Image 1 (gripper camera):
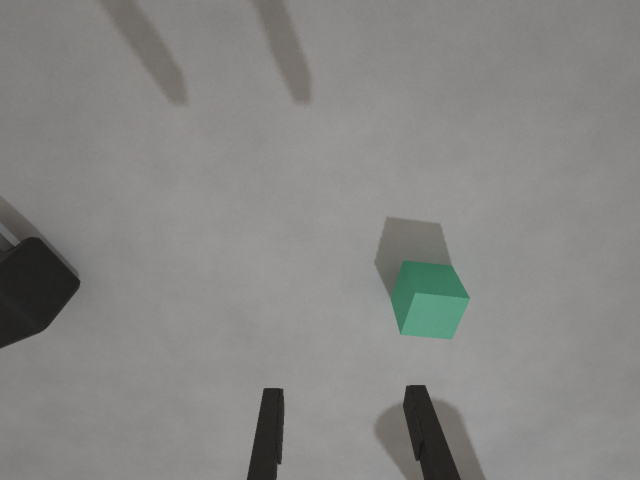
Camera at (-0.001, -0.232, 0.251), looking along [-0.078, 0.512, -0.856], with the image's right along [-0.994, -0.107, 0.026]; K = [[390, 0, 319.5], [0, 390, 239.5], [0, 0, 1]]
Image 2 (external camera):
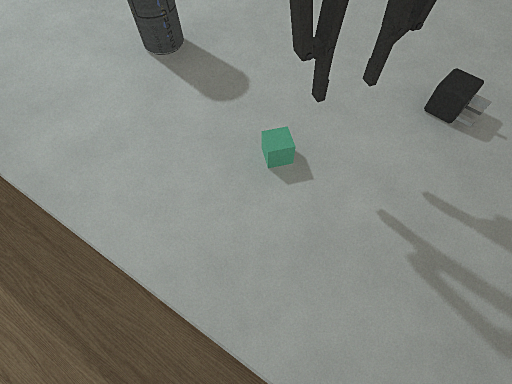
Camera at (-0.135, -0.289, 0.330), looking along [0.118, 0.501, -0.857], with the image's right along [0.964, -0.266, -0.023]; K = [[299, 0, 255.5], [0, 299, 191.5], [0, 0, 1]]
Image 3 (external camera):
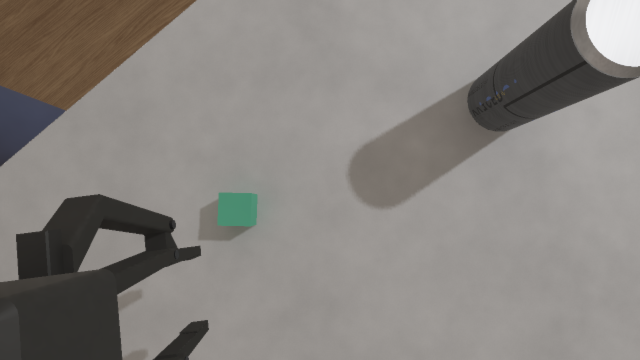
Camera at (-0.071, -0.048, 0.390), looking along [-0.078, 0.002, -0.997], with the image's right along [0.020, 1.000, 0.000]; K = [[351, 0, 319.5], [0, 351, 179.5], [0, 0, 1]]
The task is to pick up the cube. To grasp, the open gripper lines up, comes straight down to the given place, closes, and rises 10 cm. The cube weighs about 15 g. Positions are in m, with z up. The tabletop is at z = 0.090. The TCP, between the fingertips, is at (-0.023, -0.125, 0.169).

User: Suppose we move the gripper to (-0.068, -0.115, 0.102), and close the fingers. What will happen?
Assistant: It's held firmly, and lifts cleanly.

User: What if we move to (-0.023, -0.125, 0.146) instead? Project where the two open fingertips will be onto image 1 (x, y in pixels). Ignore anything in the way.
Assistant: (287, 343) and (390, 341)

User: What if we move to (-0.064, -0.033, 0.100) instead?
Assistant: (349, 400) and (413, 399)

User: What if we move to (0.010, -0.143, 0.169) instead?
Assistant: (174, 352) and (308, 349)

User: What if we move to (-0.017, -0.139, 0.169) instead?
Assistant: (269, 367) and (398, 364)
